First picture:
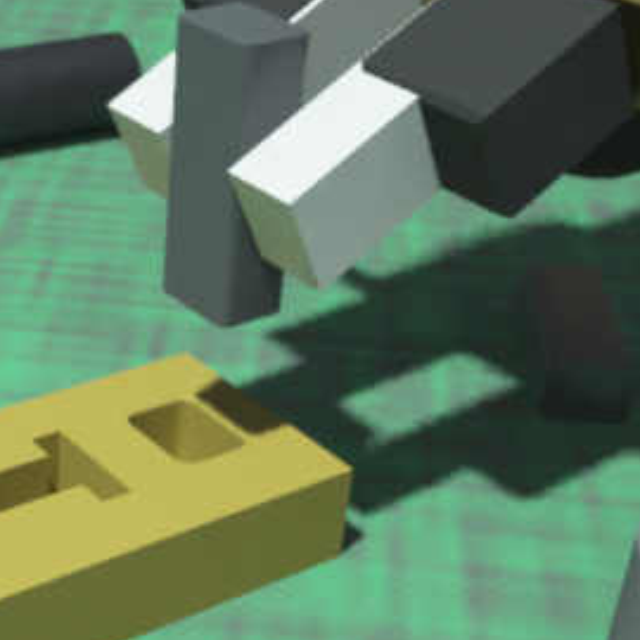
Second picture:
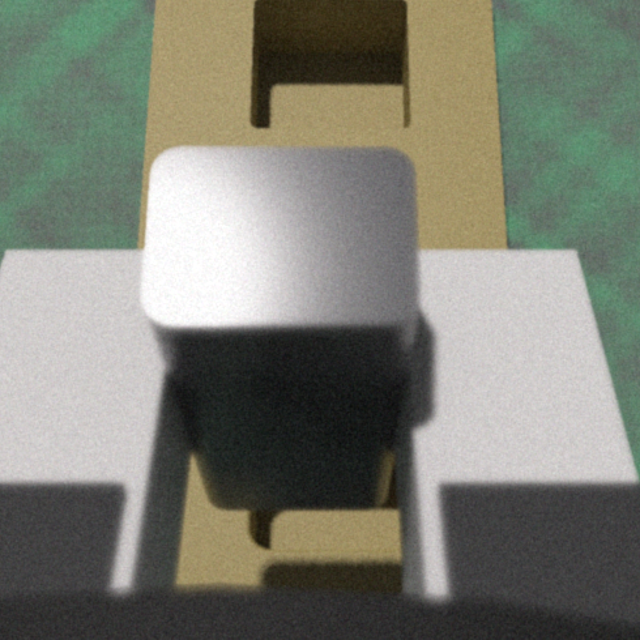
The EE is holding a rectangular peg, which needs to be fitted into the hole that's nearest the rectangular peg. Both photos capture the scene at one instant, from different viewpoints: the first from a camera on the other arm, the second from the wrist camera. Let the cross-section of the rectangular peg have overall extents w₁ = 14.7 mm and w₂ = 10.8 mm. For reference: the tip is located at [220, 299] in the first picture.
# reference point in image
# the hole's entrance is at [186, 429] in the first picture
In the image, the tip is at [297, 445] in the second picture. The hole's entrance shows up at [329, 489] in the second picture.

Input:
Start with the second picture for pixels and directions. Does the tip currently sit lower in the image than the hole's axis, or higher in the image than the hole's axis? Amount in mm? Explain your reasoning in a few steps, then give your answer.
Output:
Tip at [297, 445], hole at [329, 489]
Gap along the axis ≈ 21.7 mm
Pushed straight in, it lands at [302, 511]
Its miss has a component of 21.7 px toward the bottom of the picture
Scale that way ≈ 10.01 px/mm
Offset = 21.7 / 10.01 = 2.2 mm
Answer: Lower, 2.2 mm
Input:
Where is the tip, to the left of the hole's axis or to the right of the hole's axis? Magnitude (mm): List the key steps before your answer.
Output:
Tip at [297, 445], hole at [329, 489]
Gap along the axis ≈ 21.7 mm
Pushed straight in, it lands at [302, 511]
Its miss has a component of 27.4 px to the left
Scale that way ≈ 10.2 px/mm
Offset = 27.4 / 10.2 = 2.7 mm
Answer: Left, 2.7 mm
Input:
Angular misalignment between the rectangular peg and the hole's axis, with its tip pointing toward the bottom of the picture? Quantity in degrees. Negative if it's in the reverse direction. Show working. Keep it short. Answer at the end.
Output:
Tip at [297, 445]
30 mm back along its center line: [286, 292]
If it were straight, that would be at [286, 295]
The difference has a component of 3.0 px toward the top of the picture
At about 15.26 px/mm, that's 3.0 / 15.26 = 0.2 mm
Its back end leans asin(0.2 / 30) = 0° that way
Answer: 0
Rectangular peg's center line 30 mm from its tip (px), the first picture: [237, 85]
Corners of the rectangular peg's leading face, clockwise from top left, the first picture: [157, 287], [219, 270], [285, 311], [222, 330]
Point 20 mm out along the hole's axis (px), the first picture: [195, 306]
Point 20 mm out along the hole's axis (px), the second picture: [330, 426]
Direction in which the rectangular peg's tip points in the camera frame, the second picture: [0.00, 0.42, 0.91]
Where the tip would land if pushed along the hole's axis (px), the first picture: [209, 434]
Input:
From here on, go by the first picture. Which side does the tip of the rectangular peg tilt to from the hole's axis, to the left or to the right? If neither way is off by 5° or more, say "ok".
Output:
ok
